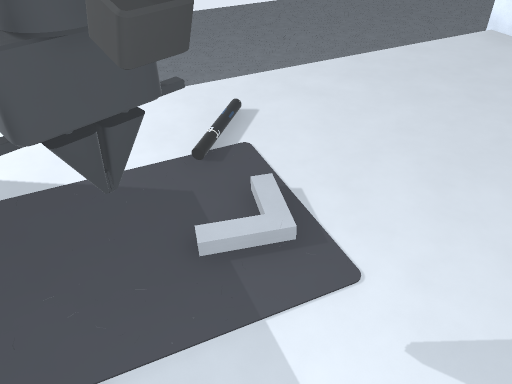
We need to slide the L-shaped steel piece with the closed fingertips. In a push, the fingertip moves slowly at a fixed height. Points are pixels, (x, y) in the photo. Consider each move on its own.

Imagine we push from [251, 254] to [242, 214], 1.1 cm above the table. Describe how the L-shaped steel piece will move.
It slides, and turns clockwise by about 20° (seen from above).

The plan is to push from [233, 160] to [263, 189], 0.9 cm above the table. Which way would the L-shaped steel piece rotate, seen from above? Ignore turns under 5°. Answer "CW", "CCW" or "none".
CW

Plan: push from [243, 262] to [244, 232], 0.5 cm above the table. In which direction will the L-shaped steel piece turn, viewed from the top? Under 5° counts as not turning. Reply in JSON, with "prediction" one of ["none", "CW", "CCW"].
{"prediction": "CW"}

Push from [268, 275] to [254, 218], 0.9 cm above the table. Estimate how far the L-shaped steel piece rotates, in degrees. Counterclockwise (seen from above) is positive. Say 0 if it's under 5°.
0
